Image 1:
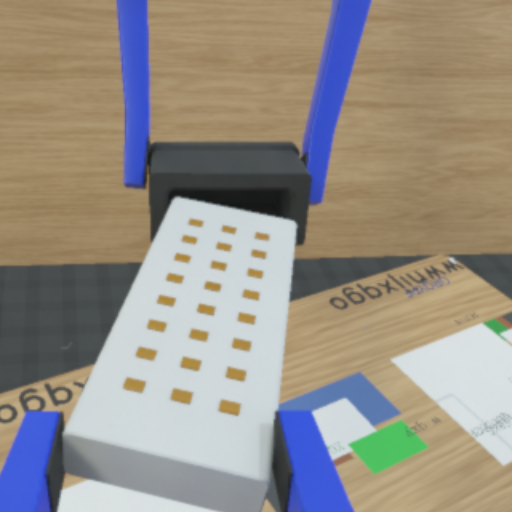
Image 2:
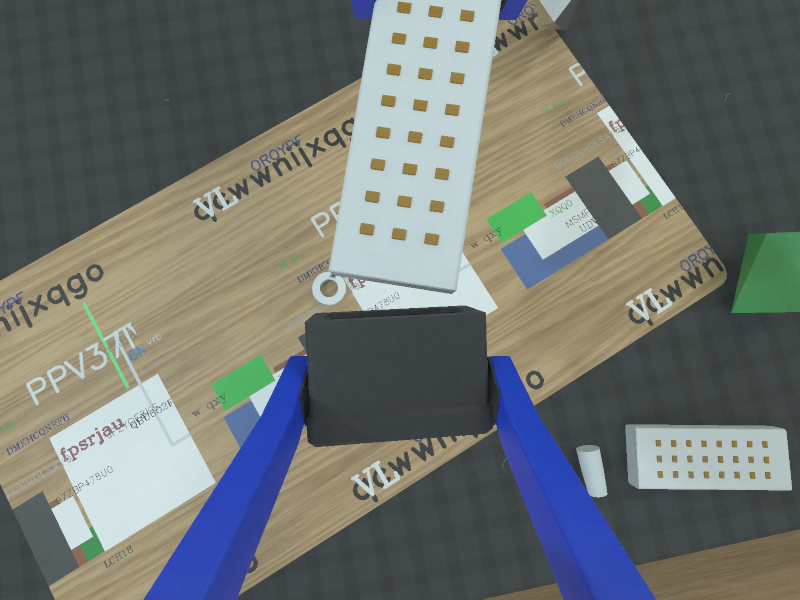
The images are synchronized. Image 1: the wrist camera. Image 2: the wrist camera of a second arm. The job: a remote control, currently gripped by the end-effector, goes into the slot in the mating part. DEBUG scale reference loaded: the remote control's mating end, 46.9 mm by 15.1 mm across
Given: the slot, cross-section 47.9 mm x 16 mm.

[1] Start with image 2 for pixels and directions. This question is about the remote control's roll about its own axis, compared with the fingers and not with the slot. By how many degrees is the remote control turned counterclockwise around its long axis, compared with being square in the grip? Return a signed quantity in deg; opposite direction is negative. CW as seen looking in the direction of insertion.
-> -7
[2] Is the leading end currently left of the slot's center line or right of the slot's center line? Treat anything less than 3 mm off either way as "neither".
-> neither
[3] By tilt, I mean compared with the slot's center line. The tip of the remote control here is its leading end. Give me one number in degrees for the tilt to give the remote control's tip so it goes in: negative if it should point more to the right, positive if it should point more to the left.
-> -12°
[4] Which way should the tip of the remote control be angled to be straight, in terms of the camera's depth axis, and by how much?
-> Away from the camera, 7°
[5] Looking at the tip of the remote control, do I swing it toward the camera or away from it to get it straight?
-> Away
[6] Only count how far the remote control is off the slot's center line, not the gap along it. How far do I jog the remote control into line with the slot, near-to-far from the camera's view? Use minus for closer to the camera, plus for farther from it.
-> -2 mm
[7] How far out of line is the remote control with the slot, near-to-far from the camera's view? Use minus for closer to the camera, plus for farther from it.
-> +2 mm
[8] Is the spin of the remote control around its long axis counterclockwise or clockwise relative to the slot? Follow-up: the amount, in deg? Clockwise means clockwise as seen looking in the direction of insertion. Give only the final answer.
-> clockwise, 7°
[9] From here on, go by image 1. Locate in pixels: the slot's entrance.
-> [229, 210]
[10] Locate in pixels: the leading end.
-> [231, 226]
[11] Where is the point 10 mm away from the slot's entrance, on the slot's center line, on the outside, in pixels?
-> [231, 220]
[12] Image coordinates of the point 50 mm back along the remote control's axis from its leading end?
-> [210, 301]
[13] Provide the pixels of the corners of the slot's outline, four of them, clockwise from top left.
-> [168, 190], [292, 190], [288, 229], [168, 229]
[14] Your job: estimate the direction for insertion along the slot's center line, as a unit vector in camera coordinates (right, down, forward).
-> [-0.01, -0.49, 0.87]
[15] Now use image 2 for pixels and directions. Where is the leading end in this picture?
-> [392, 283]
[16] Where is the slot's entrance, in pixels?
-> [394, 313]
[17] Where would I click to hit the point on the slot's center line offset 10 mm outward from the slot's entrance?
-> [393, 286]
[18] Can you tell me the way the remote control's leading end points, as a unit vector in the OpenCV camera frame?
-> [-0.16, 0.99, -0.05]
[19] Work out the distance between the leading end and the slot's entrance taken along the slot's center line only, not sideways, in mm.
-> 11 mm
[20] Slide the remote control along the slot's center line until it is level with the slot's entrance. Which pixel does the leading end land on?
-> [393, 312]
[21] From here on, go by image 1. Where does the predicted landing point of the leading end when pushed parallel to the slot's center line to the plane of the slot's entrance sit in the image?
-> [229, 215]
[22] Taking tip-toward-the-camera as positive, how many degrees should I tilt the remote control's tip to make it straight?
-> -3 degrees
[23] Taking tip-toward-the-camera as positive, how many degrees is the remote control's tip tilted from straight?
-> 3 degrees
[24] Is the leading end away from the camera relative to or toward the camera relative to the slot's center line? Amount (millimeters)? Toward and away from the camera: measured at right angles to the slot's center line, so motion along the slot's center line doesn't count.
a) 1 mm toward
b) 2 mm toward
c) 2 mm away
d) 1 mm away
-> c
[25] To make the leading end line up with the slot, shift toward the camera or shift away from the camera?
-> toward
